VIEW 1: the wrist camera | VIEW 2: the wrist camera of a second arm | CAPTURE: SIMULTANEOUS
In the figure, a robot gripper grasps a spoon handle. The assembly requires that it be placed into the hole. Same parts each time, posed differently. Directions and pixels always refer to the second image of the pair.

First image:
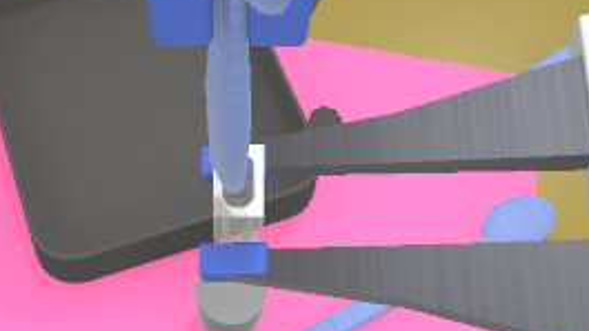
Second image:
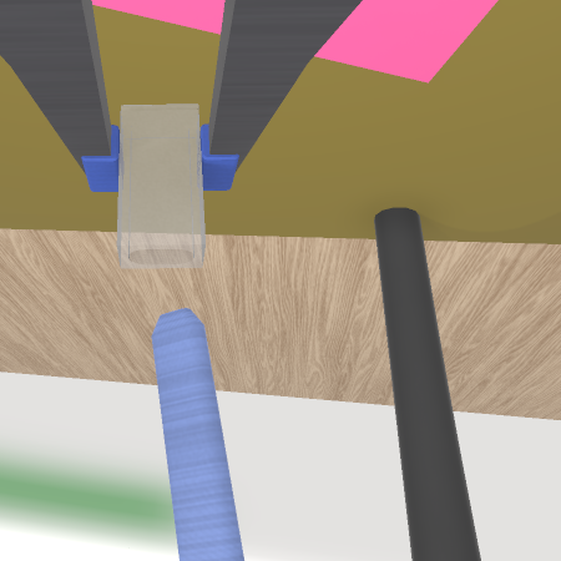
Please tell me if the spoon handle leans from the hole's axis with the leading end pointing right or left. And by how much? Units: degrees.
Left, 7 deg
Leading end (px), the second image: x=175, y=313
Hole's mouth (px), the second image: x=161, y=257

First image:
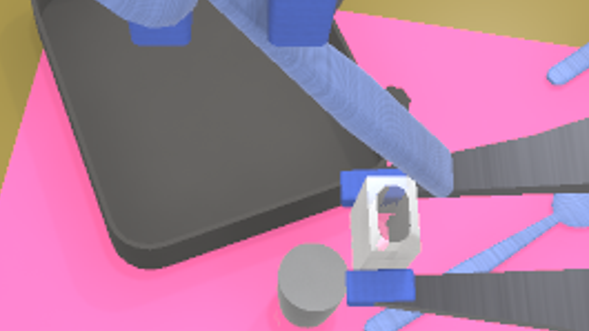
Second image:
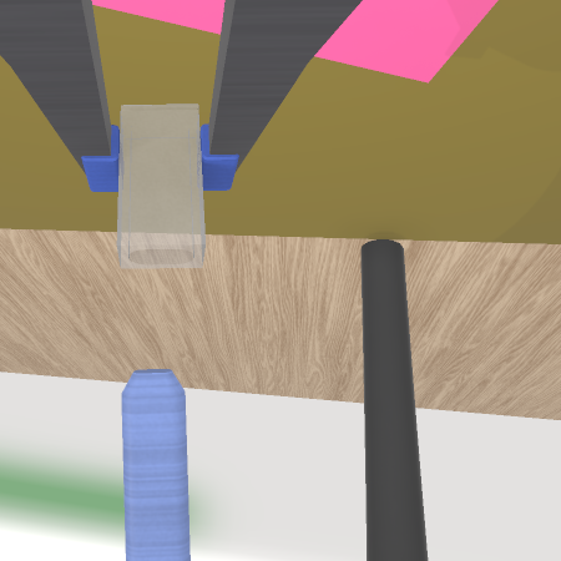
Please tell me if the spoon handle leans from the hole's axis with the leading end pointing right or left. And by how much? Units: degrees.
Left, 1 deg
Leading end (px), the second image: x=152, y=371
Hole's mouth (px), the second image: x=161, y=257

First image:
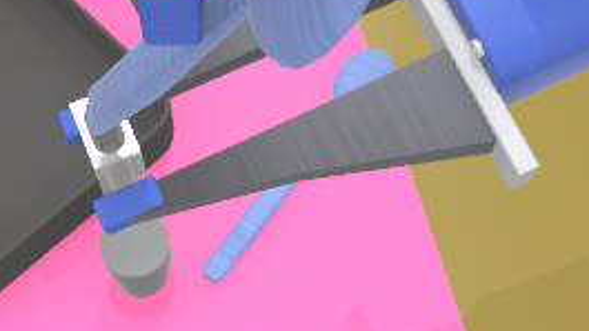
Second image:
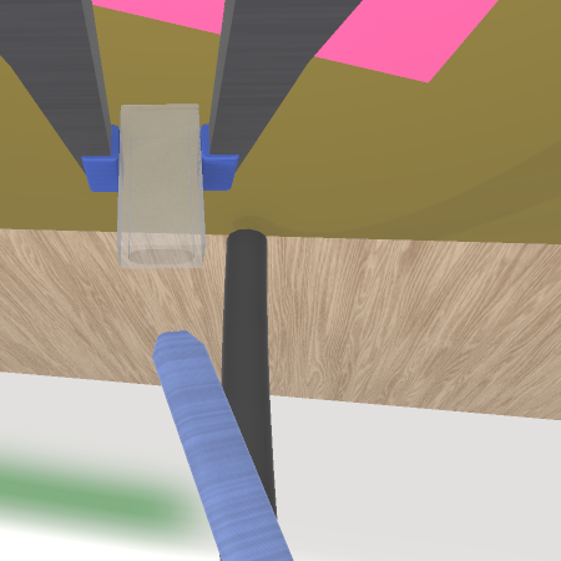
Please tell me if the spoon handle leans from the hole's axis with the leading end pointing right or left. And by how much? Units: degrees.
Left, 18 deg
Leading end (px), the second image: x=172, y=335
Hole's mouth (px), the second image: x=161, y=257

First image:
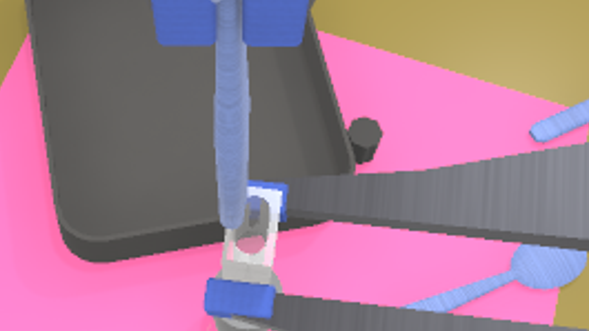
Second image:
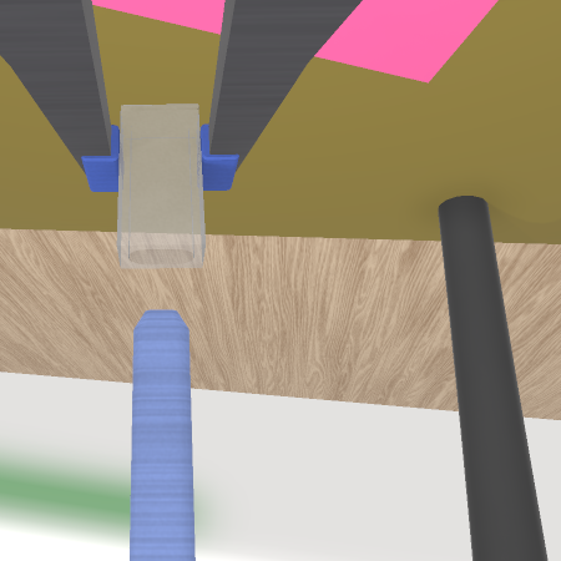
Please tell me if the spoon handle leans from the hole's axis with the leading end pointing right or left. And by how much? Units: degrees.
0 deg
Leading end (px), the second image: x=161, y=312
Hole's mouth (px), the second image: x=161, y=257
